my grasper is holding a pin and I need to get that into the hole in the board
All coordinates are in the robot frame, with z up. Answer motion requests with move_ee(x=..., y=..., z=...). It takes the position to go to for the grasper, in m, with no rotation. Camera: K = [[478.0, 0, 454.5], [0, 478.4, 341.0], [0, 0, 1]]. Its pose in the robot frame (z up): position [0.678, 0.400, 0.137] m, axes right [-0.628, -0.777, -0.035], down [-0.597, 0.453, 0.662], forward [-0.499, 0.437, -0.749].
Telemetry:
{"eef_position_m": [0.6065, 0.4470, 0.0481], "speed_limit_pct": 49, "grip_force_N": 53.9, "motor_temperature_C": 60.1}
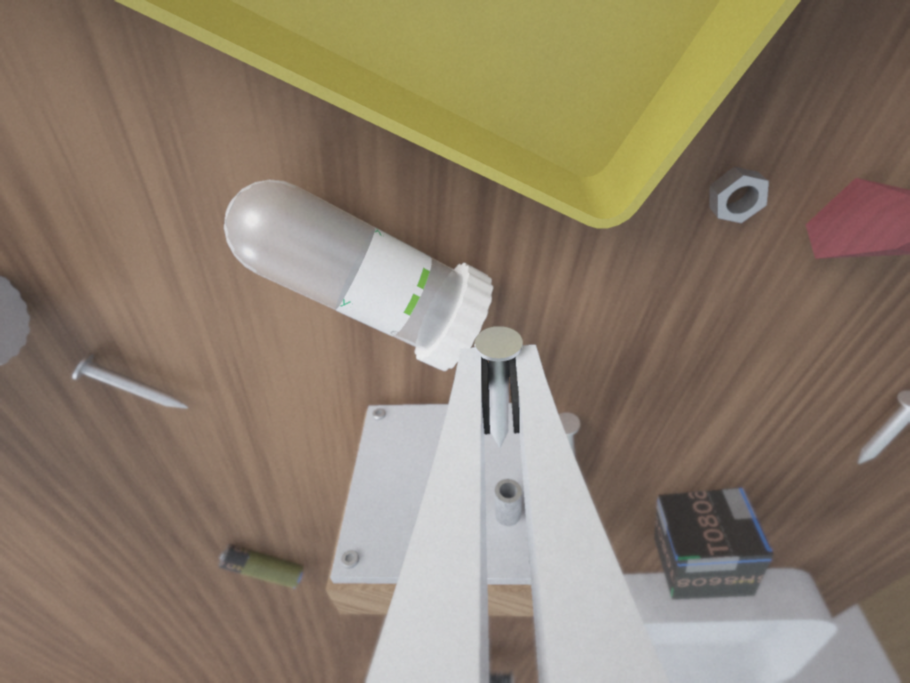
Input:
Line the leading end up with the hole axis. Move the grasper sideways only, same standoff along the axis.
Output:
move_ee(x=0.6051, y=0.4450, z=0.0501)
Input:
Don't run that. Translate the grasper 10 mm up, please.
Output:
move_ee(x=0.6065, y=0.4470, z=0.0581)
